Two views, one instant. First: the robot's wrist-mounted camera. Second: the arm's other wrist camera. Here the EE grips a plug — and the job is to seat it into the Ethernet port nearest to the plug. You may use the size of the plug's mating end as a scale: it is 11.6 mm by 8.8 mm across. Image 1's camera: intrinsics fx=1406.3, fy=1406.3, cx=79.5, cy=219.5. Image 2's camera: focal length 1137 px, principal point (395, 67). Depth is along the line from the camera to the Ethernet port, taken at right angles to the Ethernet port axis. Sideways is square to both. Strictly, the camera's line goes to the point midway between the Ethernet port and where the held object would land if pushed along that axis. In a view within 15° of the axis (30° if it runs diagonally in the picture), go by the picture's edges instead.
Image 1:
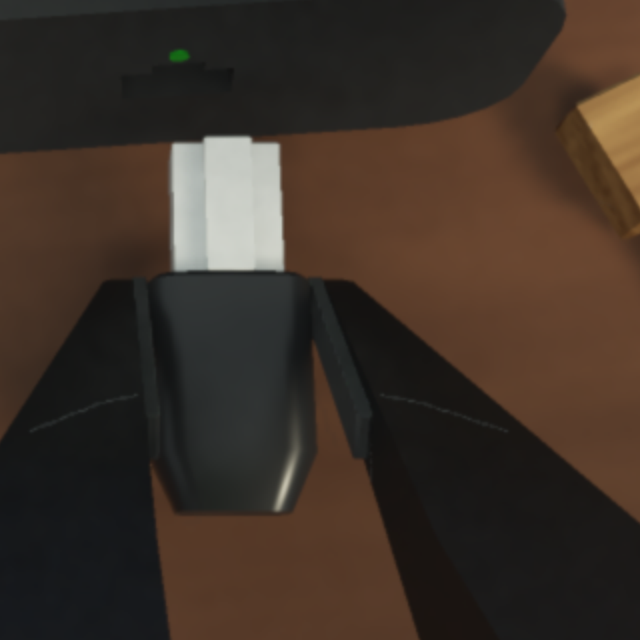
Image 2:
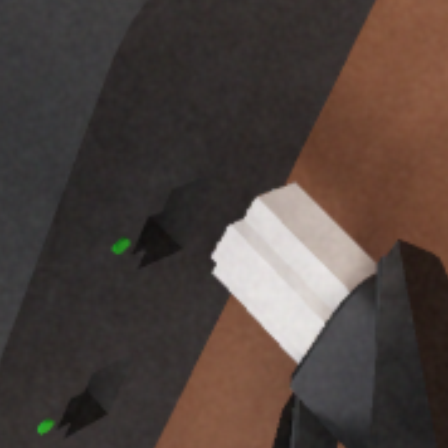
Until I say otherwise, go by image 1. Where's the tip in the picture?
(222, 151)

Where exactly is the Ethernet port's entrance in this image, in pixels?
(177, 84)

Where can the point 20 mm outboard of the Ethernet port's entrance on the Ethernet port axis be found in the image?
(190, 257)

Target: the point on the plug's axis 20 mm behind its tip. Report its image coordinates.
(227, 327)

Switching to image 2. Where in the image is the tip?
(252, 225)

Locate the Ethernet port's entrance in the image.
(177, 220)

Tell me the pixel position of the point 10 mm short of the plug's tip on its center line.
(313, 288)

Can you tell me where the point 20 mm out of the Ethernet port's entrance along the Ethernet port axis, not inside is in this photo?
(300, 340)

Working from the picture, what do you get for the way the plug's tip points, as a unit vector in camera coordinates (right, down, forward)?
[-0.70, -0.63, 0.34]

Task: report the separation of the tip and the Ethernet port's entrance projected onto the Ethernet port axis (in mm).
7.4

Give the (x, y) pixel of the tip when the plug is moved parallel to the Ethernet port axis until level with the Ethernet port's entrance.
(208, 183)

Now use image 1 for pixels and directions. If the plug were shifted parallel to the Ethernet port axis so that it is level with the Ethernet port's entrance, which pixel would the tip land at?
(217, 89)

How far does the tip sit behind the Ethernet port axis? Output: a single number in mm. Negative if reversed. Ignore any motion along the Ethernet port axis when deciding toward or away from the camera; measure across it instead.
3.0

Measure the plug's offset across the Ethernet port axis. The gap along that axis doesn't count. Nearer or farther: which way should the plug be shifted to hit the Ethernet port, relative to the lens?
Nearer

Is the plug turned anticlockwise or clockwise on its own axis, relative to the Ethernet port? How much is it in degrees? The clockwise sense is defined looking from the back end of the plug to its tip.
2 degrees clockwise

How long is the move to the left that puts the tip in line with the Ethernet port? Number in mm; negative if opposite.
4.4

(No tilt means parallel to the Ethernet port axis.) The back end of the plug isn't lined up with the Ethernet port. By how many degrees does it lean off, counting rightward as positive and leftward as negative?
-3°

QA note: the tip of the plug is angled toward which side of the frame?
Right

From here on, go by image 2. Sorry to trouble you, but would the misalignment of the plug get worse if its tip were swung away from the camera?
No

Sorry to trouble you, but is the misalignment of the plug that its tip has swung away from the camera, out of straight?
No
